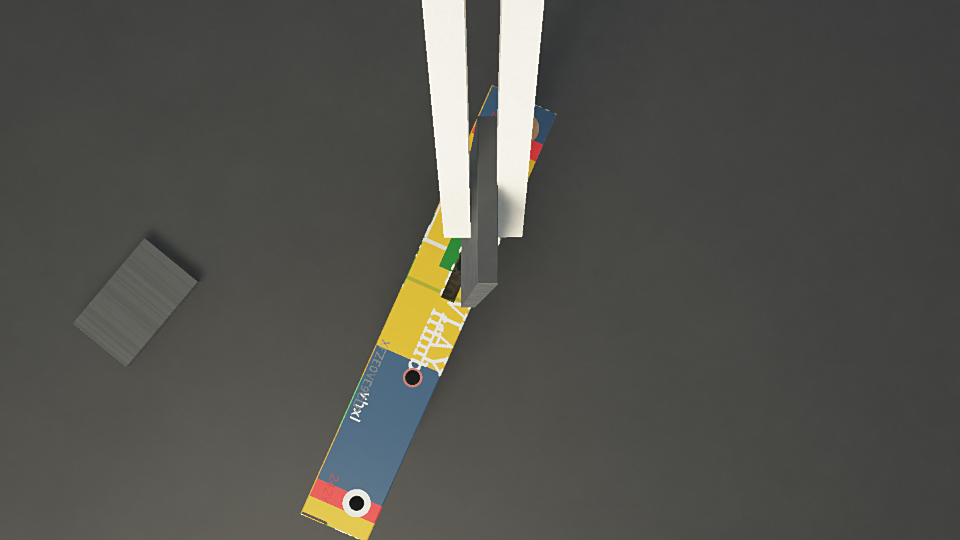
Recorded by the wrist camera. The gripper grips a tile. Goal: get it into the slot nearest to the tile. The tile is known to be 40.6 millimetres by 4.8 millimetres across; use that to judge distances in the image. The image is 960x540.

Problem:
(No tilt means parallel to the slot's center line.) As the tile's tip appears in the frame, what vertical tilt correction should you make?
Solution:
Tip tilted up
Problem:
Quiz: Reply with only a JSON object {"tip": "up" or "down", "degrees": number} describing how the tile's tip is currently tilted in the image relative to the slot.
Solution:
{"tip": "down", "degrees": 8.5}
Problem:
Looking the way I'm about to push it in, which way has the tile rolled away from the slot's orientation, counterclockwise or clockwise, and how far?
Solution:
Counterclockwise, 23.5°.
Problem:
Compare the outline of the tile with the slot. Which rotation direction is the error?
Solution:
Counterclockwise
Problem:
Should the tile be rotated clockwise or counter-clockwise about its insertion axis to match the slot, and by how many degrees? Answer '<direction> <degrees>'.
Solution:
clockwise 23.5
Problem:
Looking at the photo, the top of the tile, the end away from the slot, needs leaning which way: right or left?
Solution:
left
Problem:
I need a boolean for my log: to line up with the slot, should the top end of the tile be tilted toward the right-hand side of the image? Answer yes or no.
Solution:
no
